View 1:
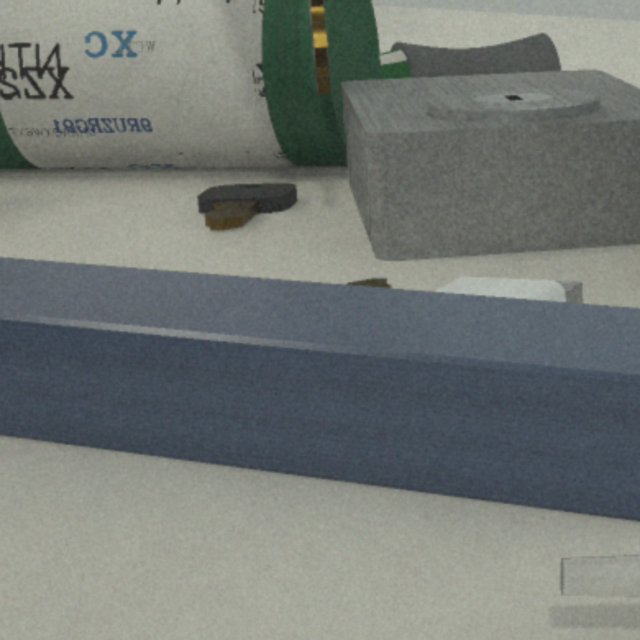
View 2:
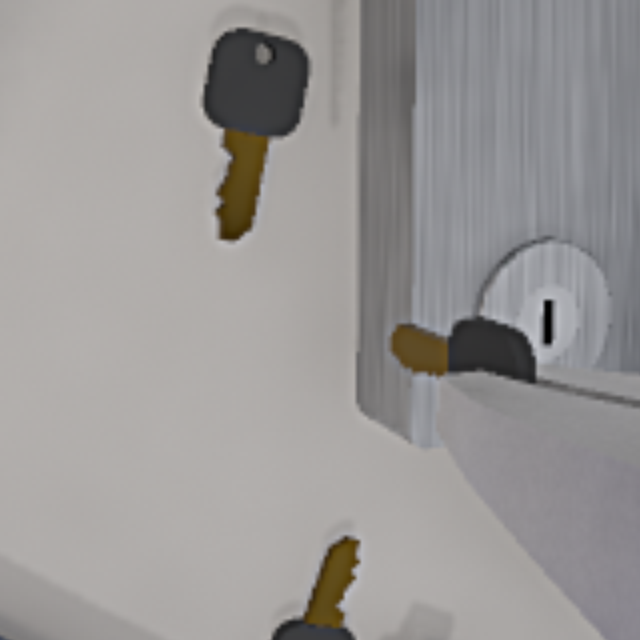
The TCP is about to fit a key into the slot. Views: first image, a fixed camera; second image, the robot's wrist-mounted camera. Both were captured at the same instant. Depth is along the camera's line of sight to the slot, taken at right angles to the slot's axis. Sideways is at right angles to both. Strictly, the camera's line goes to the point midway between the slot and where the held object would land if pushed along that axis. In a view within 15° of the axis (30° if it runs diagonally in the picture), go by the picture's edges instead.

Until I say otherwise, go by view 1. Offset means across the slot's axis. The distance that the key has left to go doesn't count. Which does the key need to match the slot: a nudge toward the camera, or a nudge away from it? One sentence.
It needs a nudge away from the camera.

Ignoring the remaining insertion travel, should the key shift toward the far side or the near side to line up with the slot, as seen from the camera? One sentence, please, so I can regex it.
It should shift toward the far side.

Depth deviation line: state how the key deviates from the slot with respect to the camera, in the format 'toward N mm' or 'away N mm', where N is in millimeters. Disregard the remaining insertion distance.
toward 2.6 mm

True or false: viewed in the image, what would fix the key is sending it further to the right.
True

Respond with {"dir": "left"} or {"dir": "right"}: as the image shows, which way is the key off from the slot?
{"dir": "left"}
